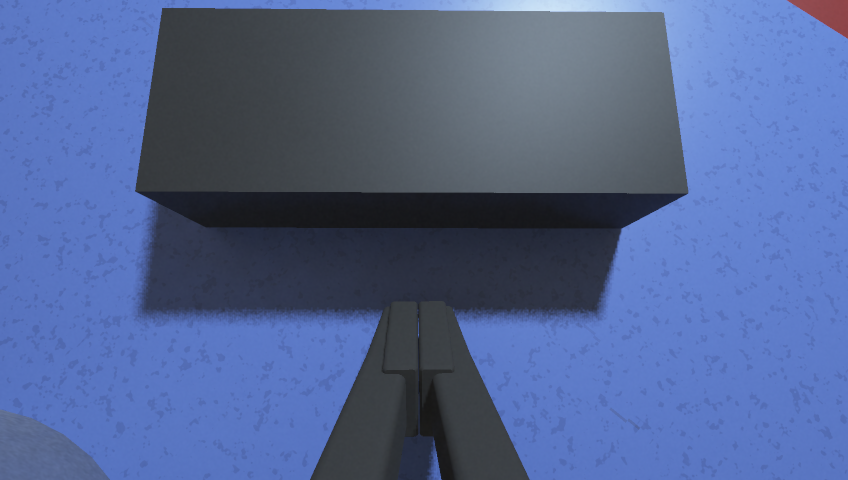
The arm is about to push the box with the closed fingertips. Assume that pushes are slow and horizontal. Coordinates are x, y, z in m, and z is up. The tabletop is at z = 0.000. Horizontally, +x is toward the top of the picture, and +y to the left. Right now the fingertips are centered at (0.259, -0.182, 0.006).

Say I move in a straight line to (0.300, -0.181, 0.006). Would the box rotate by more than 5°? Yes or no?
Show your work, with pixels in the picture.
The push goes from (418, 330) to (416, 168).
In the picture, it goes mostly up.
The center of mass is at (415, 129). Projected to the push's height, it's at (415, 145).
The push's line passes through the center of mass.
Pushing up, through the center of mass, slides it with almost no turn.
Answer: No

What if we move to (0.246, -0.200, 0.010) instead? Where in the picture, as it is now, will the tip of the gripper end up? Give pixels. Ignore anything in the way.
(496, 387)

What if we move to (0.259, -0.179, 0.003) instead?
(404, 330)
